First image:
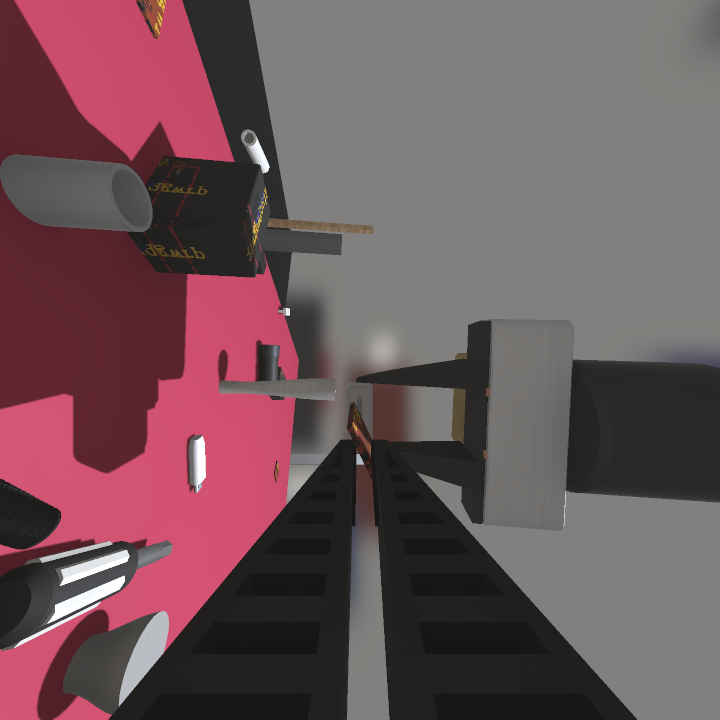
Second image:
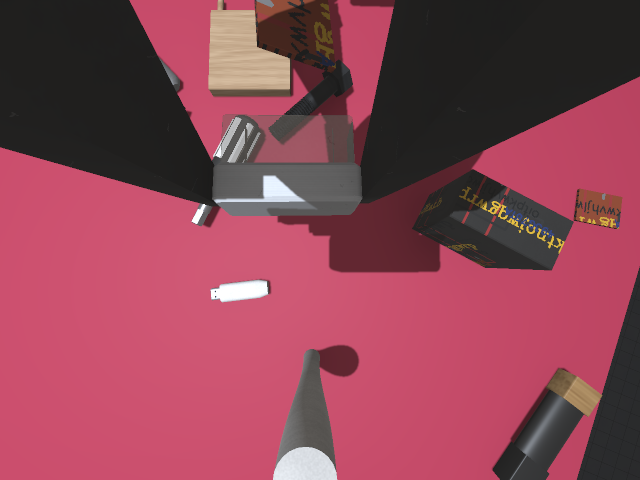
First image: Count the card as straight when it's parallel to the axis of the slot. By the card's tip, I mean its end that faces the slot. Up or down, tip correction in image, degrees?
Down 4°
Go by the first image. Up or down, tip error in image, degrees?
Up 4°
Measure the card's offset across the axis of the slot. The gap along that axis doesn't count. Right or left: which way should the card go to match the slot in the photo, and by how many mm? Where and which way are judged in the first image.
Left, 1.9 mm
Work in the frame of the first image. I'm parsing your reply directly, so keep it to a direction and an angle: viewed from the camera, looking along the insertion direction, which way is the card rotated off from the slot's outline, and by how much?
counterclockwise 25°
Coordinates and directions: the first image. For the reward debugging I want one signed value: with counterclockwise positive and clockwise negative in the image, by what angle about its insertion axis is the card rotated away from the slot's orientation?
25°
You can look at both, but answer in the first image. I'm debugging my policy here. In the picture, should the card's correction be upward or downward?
Downward
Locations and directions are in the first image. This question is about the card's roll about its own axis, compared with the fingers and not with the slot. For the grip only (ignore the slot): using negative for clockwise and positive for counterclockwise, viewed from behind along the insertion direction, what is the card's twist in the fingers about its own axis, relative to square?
25°
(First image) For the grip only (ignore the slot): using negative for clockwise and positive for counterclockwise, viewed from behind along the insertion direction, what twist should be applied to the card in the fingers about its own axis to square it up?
-25°
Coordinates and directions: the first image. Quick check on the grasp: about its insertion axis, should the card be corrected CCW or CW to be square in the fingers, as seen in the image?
CW
